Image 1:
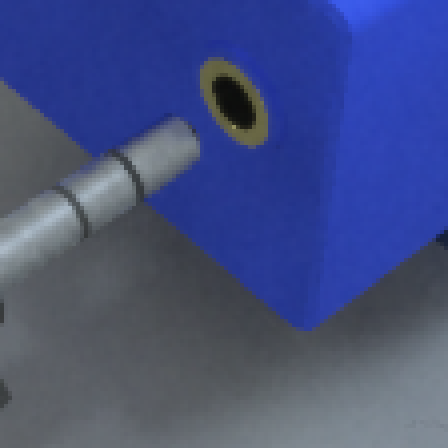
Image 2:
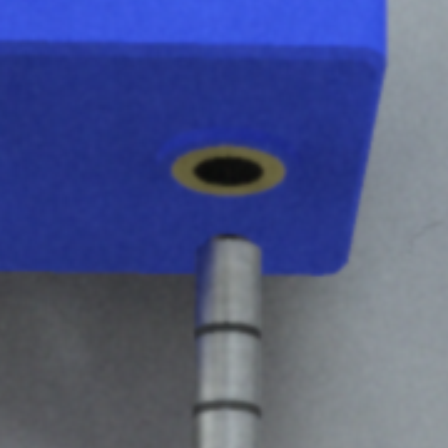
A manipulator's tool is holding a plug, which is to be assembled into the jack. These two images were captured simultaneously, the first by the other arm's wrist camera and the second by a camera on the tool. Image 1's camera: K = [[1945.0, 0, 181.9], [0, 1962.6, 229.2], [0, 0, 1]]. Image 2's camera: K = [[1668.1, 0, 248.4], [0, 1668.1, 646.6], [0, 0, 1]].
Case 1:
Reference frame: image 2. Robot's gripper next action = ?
It's lined up and straight, so guide it straight in.
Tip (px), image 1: (186, 135)
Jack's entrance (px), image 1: (234, 102)
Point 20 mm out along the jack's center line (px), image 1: (96, 192)
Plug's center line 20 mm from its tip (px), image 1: (44, 228)
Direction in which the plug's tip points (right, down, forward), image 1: [0.73, -0.50, 0.46]
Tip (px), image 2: (228, 243)
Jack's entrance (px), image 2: (228, 171)
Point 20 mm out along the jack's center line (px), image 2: (226, 371)
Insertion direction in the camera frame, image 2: [0.01, -0.99, 0.15]
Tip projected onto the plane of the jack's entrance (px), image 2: (229, 172)
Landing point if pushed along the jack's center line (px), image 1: (234, 104)
